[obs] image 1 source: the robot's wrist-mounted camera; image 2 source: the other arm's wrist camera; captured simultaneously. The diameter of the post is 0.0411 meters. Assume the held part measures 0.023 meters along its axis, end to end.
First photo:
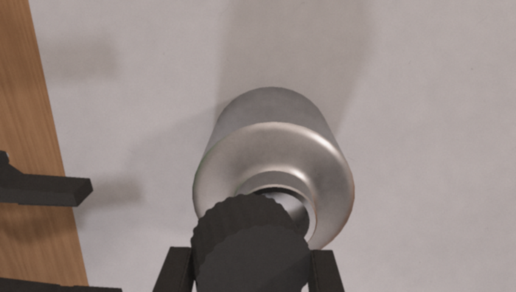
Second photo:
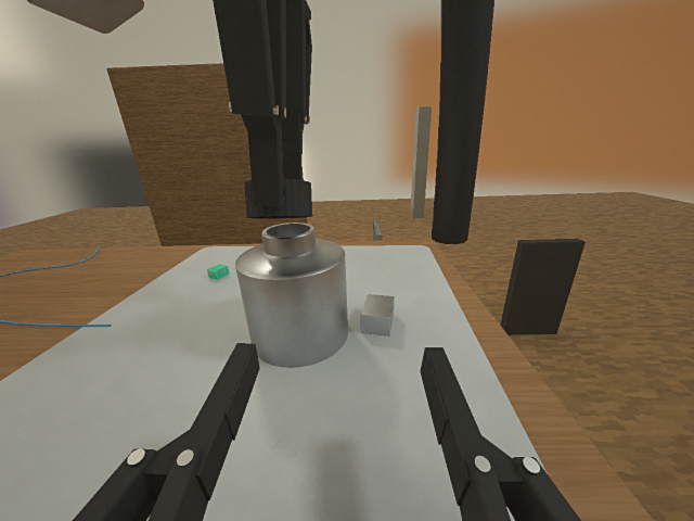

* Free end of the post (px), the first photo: (274, 223)
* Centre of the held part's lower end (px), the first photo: (242, 239)
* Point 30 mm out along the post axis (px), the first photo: (276, 267)
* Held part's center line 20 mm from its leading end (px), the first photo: (254, 270)
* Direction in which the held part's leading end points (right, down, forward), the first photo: [-0.28, -0.37, 0.89]
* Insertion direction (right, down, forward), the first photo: [0.01, -0.39, 0.92]
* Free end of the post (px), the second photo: (288, 229)
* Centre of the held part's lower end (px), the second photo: (280, 217)
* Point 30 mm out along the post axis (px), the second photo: (283, 190)
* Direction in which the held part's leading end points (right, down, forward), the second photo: [0.03, 0.99, 0.12]
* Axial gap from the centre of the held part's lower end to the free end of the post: 13.4 mm
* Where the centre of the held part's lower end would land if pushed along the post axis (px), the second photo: (282, 235)
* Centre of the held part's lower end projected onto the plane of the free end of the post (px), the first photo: (244, 221)
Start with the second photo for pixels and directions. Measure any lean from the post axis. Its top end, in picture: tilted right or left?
right
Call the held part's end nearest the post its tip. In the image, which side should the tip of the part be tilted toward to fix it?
Right
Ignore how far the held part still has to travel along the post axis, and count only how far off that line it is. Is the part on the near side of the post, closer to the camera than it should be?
Yes
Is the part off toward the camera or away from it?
toward
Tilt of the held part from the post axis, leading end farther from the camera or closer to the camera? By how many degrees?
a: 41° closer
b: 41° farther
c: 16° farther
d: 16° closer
d
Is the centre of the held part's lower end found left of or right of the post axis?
Left
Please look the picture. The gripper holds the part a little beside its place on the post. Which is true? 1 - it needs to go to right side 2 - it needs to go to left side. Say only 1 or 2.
1
